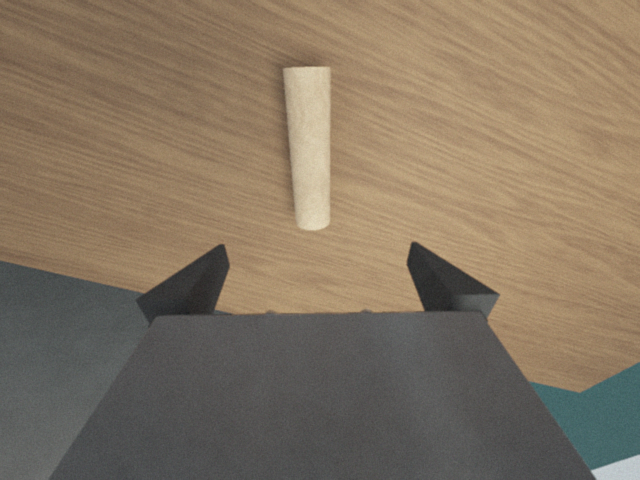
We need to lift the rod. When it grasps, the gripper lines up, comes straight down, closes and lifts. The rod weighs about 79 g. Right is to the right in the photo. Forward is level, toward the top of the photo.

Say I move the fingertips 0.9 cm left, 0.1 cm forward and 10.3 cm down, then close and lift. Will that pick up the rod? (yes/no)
no

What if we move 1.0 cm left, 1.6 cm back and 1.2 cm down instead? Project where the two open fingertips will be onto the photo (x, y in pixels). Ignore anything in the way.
(222, 264) and (381, 262)

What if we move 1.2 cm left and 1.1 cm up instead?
(197, 268) and (391, 265)
